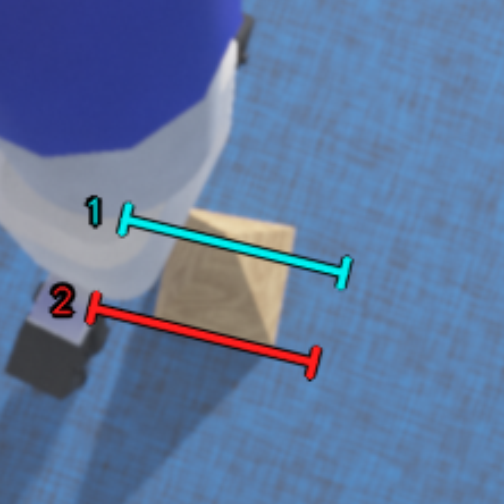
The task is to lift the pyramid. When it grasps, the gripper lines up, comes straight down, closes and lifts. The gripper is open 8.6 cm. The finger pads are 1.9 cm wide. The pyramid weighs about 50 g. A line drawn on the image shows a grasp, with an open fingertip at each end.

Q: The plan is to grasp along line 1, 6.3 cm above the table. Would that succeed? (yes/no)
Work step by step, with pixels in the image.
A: Open fingertips: [125, 219] and [343, 273]
Way in: clear.
The fingers overlap it by 1.5 cm from their tips.
Width at the pads: 1.2 cm
Once gripped, the pads press on it about 20° from head-on.
Weight: about 50 g
Center of mass: [225, 267], 0.0 cm horizontally from the middle of where it's gripped
The pads can hold that.
Answer: yes
